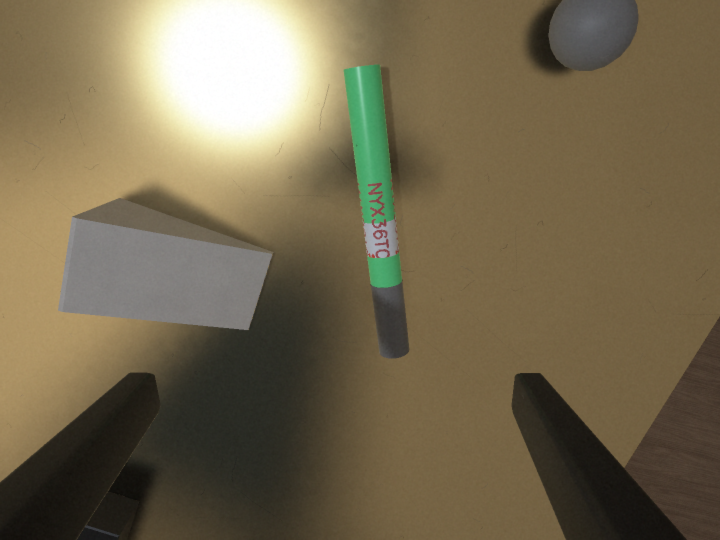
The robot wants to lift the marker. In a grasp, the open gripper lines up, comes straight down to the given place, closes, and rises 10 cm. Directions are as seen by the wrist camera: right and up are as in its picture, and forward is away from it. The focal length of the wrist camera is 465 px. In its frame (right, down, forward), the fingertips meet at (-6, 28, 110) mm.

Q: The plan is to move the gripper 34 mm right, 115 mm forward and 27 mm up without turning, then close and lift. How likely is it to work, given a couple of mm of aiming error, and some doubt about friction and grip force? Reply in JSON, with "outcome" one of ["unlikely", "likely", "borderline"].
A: {"outcome": "unlikely"}

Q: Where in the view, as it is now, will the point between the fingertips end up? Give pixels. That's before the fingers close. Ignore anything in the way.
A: (417, 273)

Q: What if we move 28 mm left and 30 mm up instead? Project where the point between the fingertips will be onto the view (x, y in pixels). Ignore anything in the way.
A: (216, 261)

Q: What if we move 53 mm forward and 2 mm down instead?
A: (342, 356)
